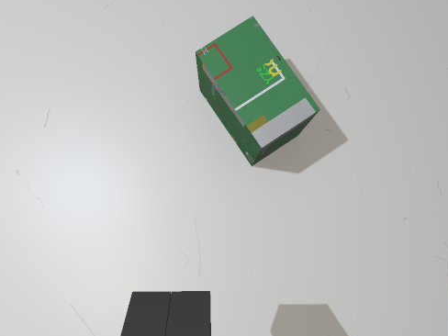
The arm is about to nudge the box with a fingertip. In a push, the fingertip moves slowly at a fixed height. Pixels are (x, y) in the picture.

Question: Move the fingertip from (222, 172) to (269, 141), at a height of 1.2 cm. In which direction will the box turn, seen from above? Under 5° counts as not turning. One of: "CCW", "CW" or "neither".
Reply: CCW
